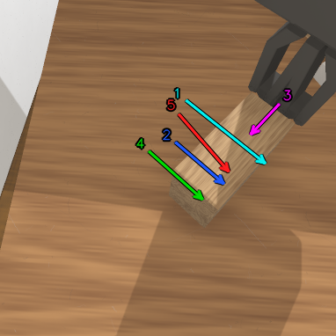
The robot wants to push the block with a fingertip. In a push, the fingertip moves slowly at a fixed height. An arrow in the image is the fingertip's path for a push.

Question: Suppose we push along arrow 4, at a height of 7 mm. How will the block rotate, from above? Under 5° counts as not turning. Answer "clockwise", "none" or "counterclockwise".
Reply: counterclockwise
